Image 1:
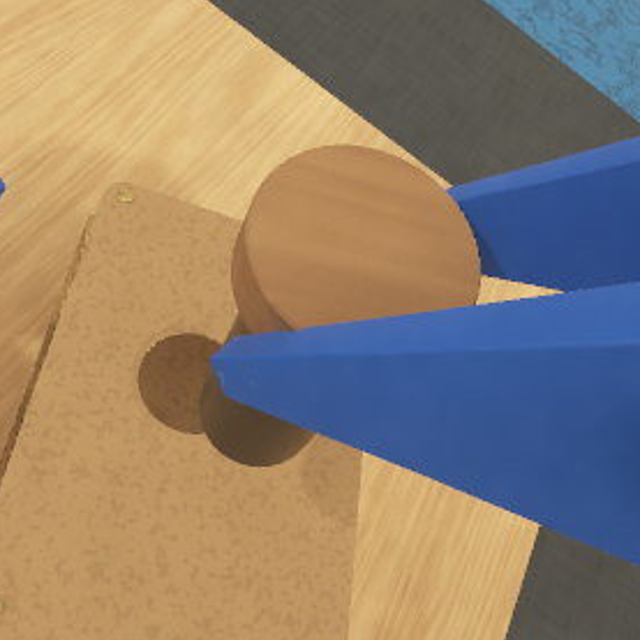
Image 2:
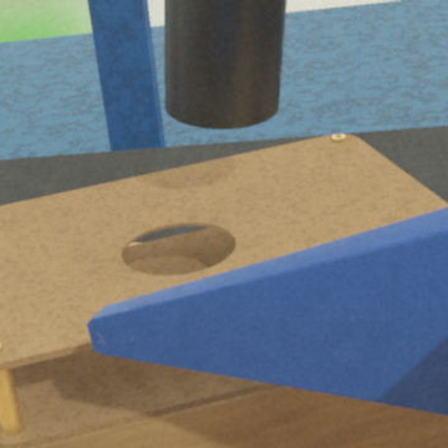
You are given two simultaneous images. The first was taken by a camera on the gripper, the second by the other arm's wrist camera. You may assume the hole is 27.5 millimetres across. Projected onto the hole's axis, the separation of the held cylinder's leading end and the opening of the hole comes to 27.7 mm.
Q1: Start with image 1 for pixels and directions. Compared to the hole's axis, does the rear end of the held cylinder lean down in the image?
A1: yes

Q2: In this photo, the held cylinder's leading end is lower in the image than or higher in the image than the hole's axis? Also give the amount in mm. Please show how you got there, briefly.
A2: Tip at (260, 407), hole at (194, 380)
Gap along the axis ≈ 27.7 mm
Pushed straight in, it lands at (220, 449)
Its miss has a component of 62.7 px down in the image
Scale that way ≈ 3.8 px/mm
Offset = 62.7 / 3.8 = 16.5 mm
So: 16.5 mm lower

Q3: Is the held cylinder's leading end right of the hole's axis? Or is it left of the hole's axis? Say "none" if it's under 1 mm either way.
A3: right
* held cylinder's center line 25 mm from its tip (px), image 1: (287, 366)
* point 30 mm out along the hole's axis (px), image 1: (233, 327)
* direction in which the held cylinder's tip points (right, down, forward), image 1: [-0.38, 0.49, 0.79]
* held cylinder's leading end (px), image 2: (221, 105)
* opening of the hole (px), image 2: (178, 244)
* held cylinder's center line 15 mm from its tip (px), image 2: (223, 40)
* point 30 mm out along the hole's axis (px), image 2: (163, 122)
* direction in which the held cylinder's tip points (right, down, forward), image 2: [0.03, 0.78, 0.63]
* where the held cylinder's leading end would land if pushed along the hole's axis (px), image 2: (230, 214)

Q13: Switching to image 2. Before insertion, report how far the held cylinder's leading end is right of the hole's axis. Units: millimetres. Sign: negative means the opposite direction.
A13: 13.4

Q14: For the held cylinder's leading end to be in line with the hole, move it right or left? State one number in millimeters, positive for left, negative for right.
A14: 13.4
